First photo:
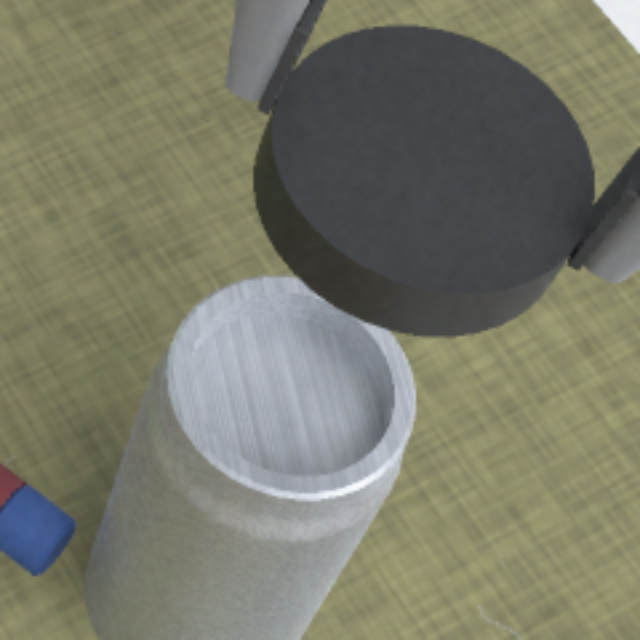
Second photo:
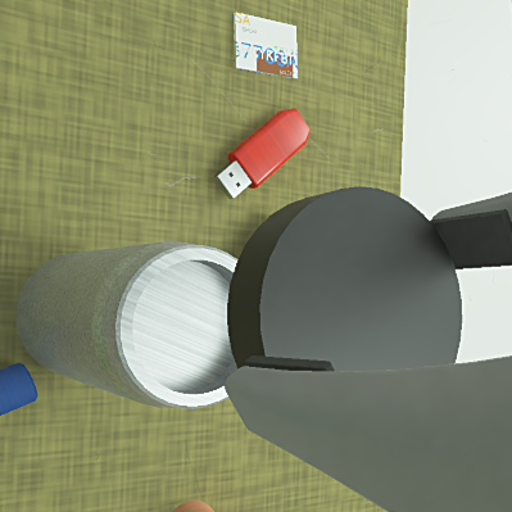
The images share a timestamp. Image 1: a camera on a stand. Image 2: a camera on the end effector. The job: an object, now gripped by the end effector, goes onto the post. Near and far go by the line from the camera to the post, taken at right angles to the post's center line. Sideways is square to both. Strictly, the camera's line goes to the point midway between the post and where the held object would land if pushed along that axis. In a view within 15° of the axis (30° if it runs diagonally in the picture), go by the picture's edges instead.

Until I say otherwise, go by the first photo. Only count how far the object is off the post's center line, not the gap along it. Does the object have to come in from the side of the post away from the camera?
Yes
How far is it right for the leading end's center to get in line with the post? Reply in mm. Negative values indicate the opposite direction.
-4.4
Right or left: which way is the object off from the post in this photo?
It's off to the right.
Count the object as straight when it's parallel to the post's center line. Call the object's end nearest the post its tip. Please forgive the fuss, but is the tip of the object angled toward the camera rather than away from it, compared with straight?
Yes
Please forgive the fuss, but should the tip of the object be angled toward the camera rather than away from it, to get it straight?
No
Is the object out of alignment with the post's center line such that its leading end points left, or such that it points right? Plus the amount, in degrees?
Left, 1°
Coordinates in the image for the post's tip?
[292, 381]
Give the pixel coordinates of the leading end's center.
[409, 200]
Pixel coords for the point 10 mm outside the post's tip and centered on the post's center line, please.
[304, 355]
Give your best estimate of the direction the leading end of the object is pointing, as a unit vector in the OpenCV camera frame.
[-0.08, 0.56, 0.82]
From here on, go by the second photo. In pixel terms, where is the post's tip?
[198, 327]
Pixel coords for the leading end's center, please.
[333, 314]
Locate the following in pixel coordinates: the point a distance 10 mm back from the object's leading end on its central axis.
[363, 314]
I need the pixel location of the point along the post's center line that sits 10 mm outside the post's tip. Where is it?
[215, 328]
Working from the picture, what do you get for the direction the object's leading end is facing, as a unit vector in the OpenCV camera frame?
[-0.60, 0.02, 0.80]
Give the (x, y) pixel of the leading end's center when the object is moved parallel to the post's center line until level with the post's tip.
[205, 307]
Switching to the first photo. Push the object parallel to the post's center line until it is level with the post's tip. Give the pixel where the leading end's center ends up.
[322, 377]
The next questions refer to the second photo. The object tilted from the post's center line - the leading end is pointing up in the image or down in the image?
Down
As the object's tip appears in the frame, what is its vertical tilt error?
Tip tilted down
